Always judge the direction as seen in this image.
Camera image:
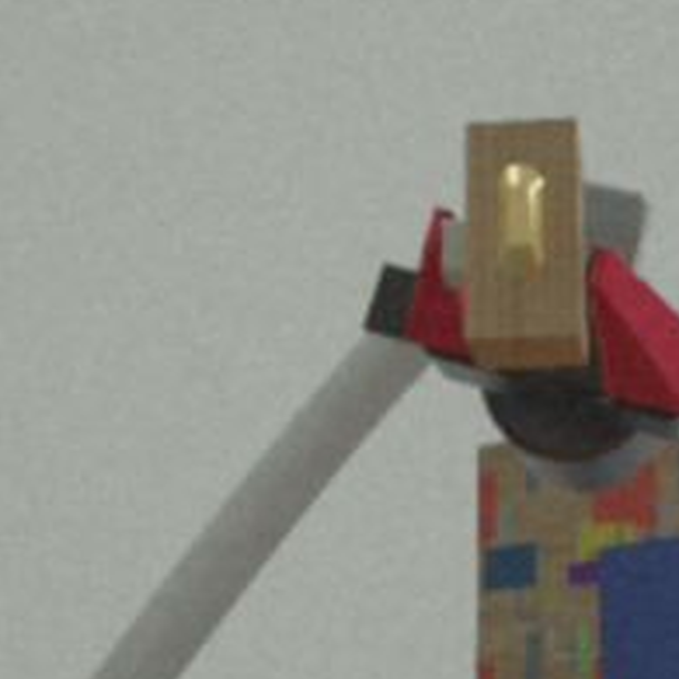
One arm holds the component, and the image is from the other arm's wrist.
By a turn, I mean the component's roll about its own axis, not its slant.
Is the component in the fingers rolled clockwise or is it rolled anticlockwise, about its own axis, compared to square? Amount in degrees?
anticlockwise, 17.2°
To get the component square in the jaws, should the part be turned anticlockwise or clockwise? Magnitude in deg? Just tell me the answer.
clockwise, 17.2°
